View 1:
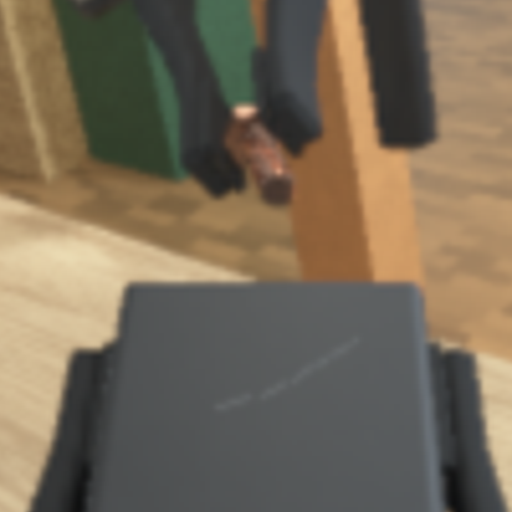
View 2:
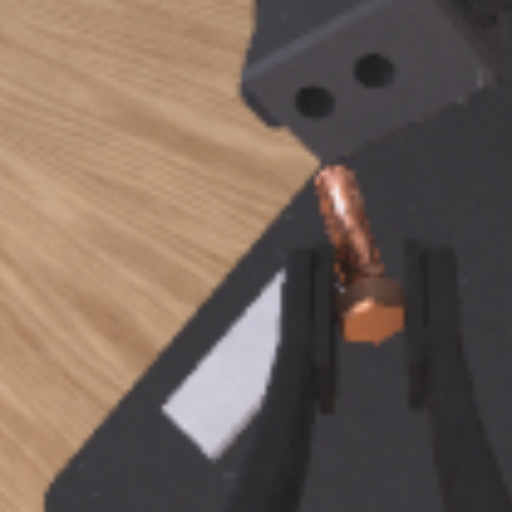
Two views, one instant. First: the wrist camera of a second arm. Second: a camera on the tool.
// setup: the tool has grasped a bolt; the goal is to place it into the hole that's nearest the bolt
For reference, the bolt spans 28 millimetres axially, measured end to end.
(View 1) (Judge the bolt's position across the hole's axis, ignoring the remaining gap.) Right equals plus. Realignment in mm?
-2 mm
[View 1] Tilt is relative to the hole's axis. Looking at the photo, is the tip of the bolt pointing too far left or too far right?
It's pointing too far right.
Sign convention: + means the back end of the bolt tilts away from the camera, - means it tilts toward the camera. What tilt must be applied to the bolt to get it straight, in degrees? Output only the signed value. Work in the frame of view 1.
-15
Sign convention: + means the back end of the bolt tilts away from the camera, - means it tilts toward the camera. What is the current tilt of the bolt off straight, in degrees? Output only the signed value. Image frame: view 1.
+15
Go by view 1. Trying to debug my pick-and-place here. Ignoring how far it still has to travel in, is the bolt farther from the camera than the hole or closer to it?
Closer
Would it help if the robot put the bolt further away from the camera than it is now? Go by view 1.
Yes
